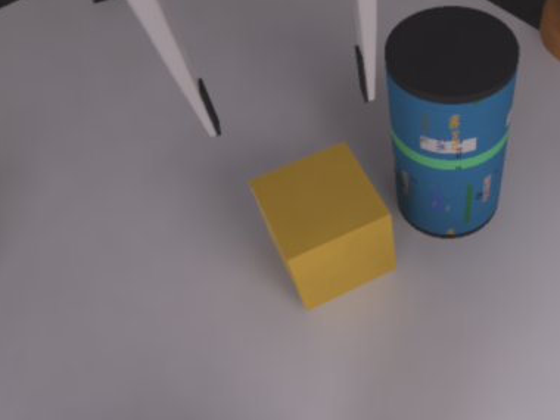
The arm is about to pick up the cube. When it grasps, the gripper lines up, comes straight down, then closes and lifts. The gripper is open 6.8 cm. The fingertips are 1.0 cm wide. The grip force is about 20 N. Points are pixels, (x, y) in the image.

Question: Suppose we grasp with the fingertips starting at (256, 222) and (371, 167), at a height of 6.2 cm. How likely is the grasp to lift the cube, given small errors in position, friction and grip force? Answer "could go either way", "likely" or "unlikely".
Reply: unlikely
